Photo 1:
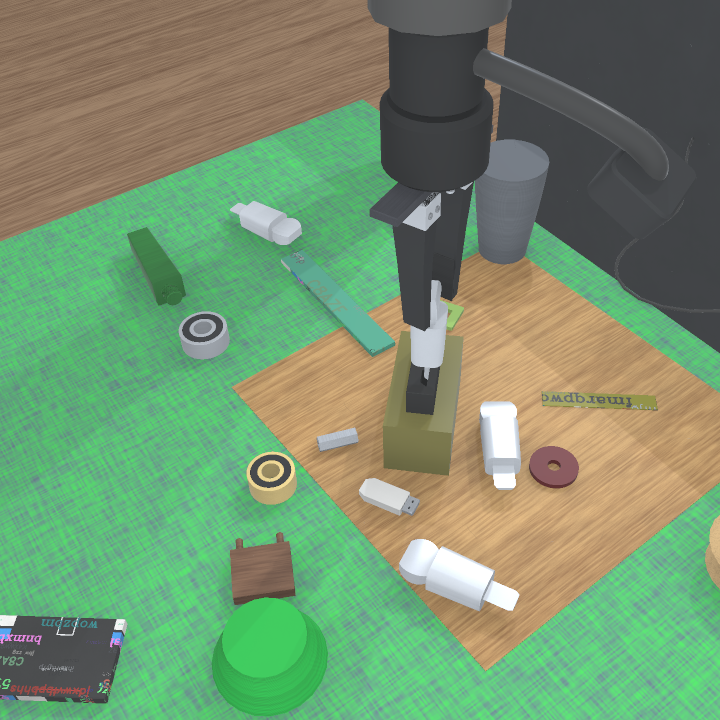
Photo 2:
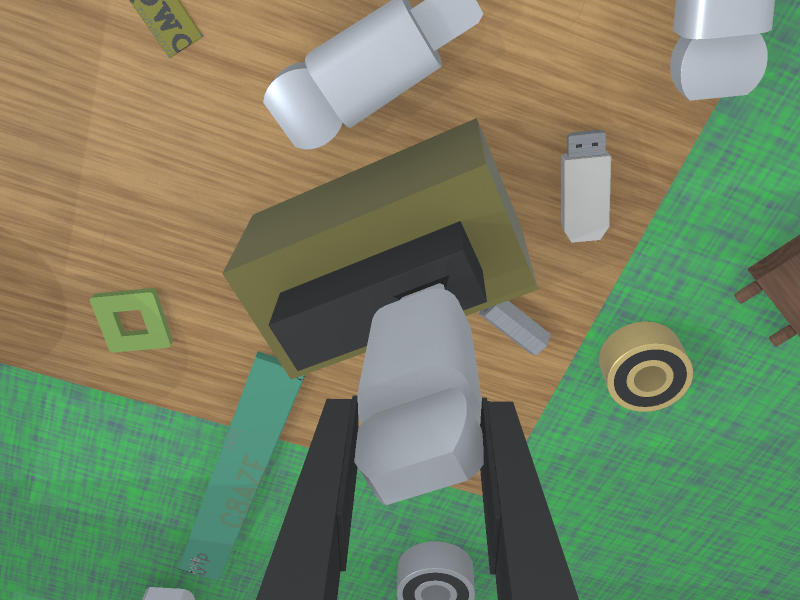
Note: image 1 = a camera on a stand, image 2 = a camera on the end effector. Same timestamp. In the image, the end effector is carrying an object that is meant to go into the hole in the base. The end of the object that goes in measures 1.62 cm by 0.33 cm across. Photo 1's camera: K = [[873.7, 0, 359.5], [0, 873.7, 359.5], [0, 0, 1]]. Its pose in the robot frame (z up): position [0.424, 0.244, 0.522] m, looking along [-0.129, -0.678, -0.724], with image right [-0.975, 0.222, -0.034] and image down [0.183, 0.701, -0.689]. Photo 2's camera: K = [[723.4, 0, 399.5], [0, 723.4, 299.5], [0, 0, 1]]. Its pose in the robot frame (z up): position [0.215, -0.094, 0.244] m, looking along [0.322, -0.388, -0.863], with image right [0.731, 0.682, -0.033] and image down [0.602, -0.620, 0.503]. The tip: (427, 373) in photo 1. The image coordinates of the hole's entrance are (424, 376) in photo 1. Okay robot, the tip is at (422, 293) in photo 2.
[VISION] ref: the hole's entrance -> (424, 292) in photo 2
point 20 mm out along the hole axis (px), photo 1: (425, 358)
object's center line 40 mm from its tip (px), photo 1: (428, 335)
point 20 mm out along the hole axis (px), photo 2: (423, 324)
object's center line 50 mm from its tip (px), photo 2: (420, 388)
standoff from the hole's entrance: 3.9 mm
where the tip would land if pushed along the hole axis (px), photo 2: (422, 287)
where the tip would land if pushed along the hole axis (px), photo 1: (426, 377)

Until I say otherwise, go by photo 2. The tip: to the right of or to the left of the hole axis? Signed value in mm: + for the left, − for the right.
0.5

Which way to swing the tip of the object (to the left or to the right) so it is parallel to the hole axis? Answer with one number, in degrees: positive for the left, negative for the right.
0

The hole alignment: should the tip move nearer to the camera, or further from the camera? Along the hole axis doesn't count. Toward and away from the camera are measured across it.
further
